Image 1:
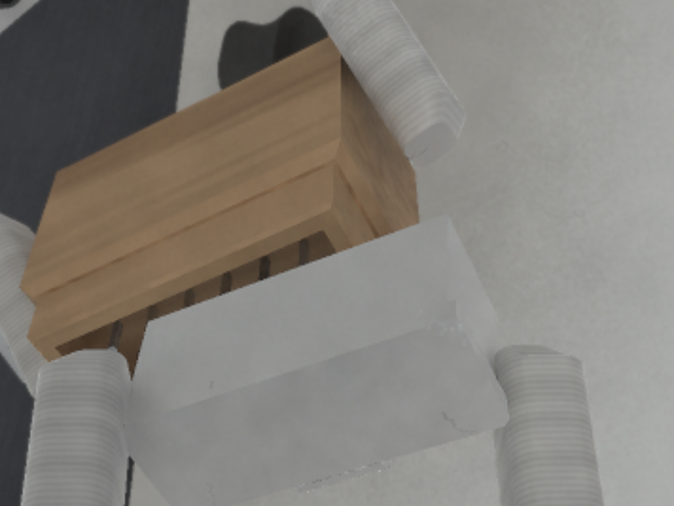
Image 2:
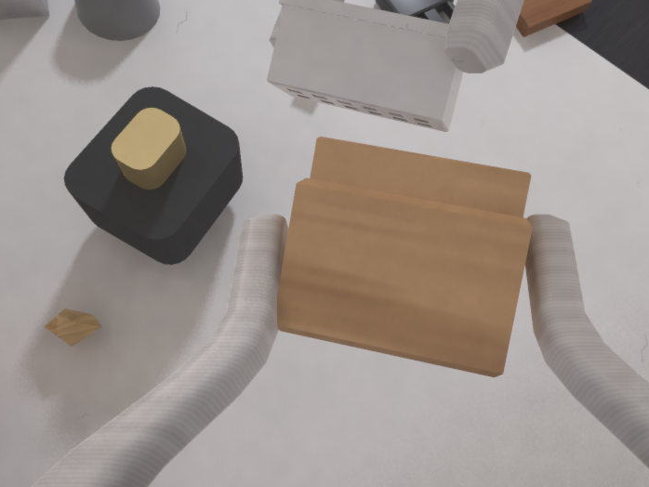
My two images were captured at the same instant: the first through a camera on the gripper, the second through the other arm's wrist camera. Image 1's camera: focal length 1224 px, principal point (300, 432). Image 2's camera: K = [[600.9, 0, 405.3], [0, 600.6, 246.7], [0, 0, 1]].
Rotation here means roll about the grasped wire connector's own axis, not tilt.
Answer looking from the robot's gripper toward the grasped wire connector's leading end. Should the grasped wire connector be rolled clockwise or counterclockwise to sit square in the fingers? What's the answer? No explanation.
Clockwise
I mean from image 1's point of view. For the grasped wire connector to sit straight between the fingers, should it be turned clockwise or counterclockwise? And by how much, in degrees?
26 deg clockwise
